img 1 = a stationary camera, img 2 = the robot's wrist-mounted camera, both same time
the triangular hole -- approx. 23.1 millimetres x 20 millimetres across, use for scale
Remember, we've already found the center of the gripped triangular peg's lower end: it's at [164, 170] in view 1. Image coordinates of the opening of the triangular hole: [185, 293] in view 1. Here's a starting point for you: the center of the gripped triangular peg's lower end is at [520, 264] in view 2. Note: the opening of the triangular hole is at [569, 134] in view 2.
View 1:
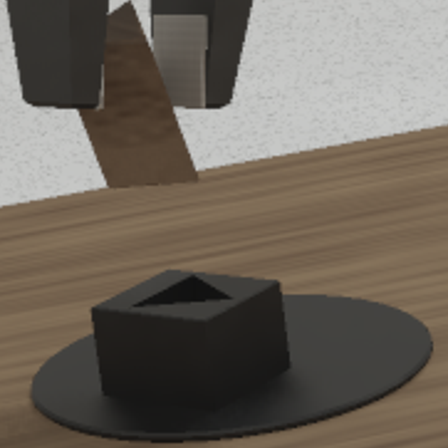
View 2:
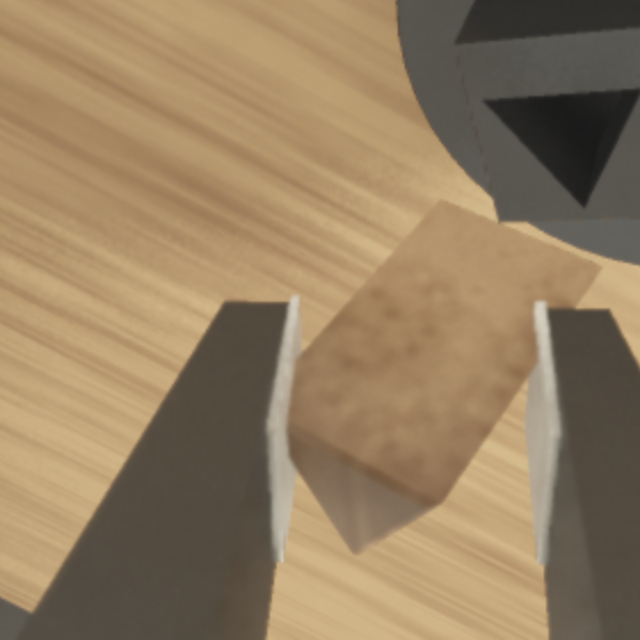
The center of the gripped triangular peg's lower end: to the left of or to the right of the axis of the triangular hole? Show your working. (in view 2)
Tip at [520, 264], triangular hole at [569, 134]
Gap along the axis ≈ 28.6 mm
Pushed straight in, it lands at [556, 136]
Its miss has a component of 11.2 px left
Scale that way ≈ 7.02 px/mm
Offset = 11.2 / 7.02 = 1.6 mm
Answer: left

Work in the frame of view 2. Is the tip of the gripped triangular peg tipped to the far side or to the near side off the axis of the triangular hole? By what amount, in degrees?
8° to the near side

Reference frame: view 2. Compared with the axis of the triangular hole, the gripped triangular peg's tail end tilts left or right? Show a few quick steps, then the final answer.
Tip at [520, 264]
30 mm back along its center line: [381, 447]
If it were straight, that would be at [466, 460]
The difference has a component of 87.0 px left
At about 9.88 px/mm, that's 87.0 / 9.88 = 8.8 mm
Its tail end leans asin(8.8 / 30) = 17° that way, so its tip points right
Answer: left

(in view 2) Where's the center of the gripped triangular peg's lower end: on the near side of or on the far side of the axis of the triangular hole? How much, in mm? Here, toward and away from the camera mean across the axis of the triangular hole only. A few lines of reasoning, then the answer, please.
View 2: tip at [520, 264], triangular hole at [569, 134]
View 1: tip at [164, 170], triangular hole at [185, 293]
Let g be the gap along the axis, d the offset away from view 2's camera, and s the offset to the right in view 2
s ≈ -1.6 mm
In view 2 it looks 16.9 mm out along the axis: 0.57 g + 0.82 d + 0.01 s = 16.9
In view 1 it looks 26.8 mm out along the axis: 0.95 g - 0.26 d + 0.14 s = 26.8
Solving: g = 28.6 mm, d = 0.7 mm
Answer: 0.7 mm to the far side

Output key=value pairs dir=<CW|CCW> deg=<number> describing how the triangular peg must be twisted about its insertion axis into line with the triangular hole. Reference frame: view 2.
dir=CCW deg=15

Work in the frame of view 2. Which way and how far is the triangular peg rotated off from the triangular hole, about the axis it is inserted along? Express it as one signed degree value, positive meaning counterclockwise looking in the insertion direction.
-15°

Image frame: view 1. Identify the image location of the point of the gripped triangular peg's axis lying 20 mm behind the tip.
[134, 93]

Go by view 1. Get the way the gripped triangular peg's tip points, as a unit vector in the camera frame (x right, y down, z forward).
[0.30, 0.83, 0.47]

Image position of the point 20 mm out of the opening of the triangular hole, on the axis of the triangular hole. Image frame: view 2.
[546, 219]

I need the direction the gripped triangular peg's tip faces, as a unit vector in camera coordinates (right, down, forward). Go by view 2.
[0.51, -0.54, 0.68]

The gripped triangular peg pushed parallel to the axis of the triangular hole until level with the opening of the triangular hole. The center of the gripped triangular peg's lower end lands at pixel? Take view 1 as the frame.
[180, 296]

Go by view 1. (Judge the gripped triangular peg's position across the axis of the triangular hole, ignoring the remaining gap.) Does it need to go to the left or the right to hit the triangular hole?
right

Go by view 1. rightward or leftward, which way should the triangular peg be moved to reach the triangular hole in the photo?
rightward
